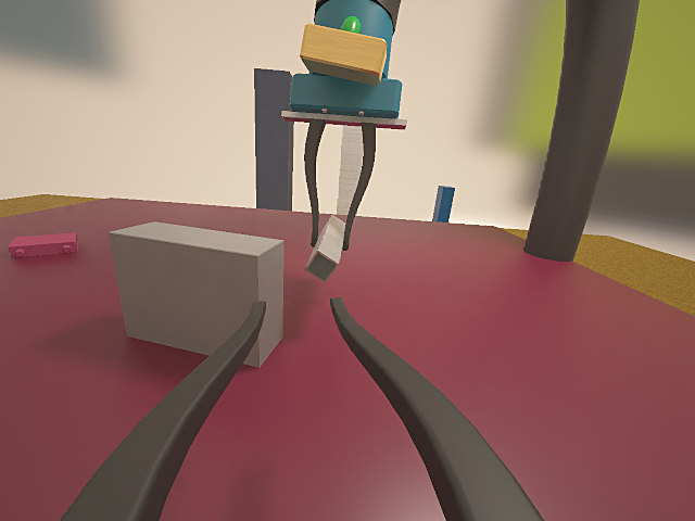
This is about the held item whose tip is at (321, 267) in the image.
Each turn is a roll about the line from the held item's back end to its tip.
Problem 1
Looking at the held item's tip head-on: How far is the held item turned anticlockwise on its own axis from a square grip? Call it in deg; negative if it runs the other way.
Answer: -29.6
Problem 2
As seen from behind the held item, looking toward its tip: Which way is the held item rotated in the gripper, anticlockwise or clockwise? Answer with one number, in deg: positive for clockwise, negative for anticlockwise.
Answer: -29.6
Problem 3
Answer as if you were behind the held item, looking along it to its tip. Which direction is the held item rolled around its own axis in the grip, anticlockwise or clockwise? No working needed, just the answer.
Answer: Anticlockwise
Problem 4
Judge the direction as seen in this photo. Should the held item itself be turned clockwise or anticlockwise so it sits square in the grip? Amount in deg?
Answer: 29.6 degrees anticlockwise
